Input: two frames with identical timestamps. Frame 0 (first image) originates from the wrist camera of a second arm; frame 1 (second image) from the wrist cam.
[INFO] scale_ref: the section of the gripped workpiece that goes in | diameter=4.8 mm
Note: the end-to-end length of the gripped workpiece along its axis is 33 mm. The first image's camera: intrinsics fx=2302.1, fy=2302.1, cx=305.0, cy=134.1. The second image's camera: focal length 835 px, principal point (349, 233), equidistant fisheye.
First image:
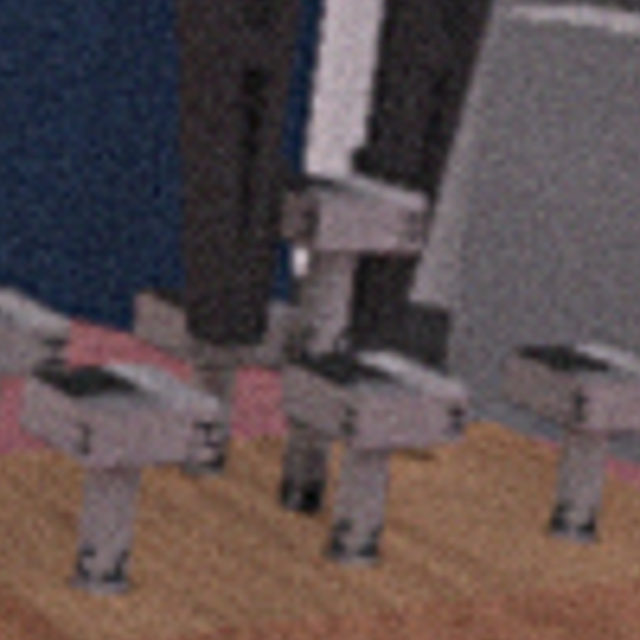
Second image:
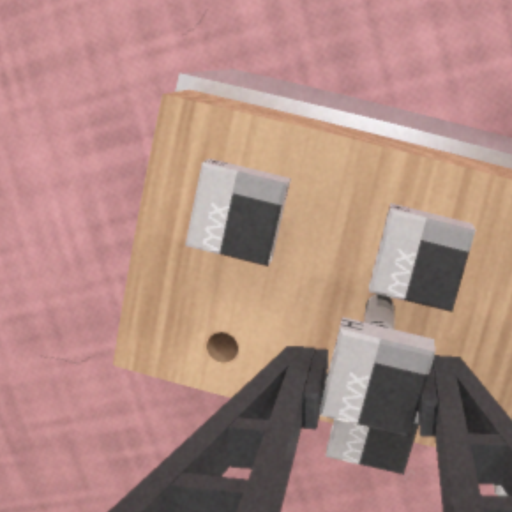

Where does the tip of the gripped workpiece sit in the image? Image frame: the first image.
(301, 506)
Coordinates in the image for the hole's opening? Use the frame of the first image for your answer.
(411, 452)
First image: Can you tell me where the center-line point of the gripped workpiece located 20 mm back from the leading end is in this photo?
(324, 312)
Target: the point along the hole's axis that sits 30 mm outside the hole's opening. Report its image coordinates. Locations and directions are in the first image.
(446, 188)
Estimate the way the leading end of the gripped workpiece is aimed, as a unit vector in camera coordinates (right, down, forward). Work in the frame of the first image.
[-0.11, 0.99, 0.13]
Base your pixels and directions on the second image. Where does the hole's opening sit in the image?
(221, 348)
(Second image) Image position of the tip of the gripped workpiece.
(379, 307)
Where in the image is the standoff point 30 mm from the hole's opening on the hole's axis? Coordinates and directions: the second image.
(180, 420)
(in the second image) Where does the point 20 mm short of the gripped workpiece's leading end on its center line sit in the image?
(377, 350)
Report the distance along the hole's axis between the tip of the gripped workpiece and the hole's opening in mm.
0.2 mm
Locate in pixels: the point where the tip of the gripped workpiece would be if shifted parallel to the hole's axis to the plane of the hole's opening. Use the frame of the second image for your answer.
(379, 307)
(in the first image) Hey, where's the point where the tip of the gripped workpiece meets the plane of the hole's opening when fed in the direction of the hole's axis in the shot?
(301, 508)
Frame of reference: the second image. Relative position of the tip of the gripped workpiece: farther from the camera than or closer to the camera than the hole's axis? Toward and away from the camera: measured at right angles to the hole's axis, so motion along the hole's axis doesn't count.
closer
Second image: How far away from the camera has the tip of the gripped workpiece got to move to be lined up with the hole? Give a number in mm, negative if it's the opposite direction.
16.2
